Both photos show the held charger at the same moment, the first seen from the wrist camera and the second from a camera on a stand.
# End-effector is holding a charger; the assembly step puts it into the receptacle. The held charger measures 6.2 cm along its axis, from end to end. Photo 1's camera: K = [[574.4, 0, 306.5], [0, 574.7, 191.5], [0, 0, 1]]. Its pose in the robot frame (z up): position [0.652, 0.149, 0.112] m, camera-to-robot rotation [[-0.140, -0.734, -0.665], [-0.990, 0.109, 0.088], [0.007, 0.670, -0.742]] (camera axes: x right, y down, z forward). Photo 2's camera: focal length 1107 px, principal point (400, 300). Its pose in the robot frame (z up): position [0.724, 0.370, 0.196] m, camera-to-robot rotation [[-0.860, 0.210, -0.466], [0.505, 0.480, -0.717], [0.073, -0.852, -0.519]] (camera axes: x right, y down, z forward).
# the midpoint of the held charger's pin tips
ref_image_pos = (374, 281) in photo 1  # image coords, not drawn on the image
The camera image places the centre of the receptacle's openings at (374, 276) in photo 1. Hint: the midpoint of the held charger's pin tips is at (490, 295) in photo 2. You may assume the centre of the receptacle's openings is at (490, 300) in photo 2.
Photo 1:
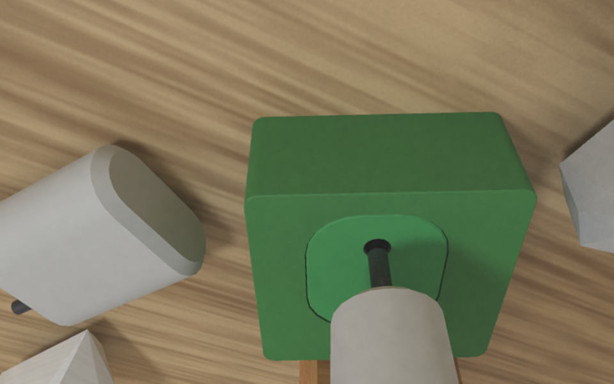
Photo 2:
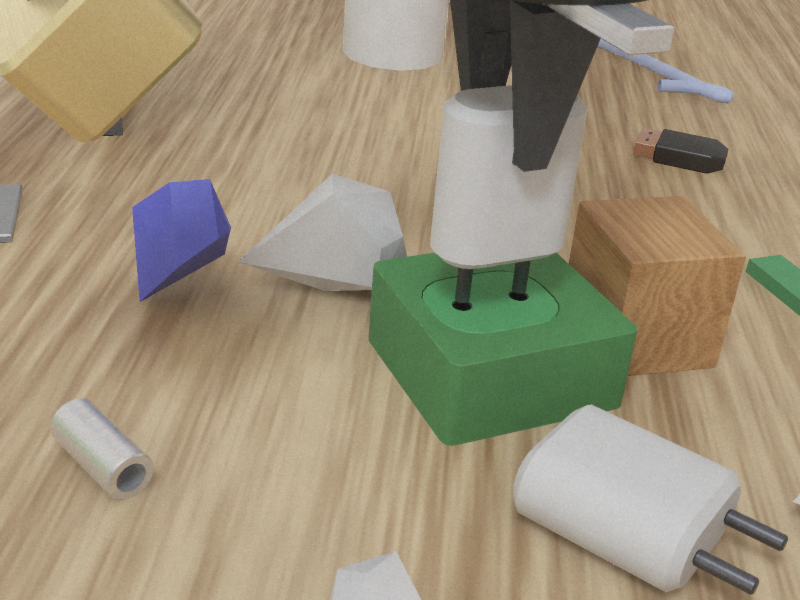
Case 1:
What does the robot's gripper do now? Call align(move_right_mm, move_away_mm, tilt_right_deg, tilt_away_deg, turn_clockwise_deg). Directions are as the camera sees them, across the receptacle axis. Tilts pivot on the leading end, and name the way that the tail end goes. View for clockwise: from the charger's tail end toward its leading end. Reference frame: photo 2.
align(0.2, 0.3, 0, 0, 0)
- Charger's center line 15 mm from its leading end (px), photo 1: (381, 338)
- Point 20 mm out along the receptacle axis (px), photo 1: (384, 352)
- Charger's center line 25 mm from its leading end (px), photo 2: (500, 220)
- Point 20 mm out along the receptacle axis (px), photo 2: (498, 241)
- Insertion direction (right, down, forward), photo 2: [-0.07, 0.85, 0.52]
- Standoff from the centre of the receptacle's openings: 2 mm
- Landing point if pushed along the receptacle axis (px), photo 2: (489, 300)
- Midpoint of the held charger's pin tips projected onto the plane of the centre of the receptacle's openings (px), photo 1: (374, 275)
